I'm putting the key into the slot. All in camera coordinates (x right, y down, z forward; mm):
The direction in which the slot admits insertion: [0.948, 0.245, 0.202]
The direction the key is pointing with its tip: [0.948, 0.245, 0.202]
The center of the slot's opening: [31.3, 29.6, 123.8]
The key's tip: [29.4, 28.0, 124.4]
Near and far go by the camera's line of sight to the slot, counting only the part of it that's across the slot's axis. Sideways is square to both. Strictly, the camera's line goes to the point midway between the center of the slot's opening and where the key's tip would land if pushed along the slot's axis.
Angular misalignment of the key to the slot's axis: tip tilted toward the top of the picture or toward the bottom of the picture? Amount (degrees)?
0 degrees

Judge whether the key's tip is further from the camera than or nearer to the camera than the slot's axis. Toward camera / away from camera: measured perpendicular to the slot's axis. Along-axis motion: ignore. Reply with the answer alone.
Further

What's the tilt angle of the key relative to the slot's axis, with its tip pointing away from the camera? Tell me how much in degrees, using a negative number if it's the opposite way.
0

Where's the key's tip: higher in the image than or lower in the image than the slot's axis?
Higher
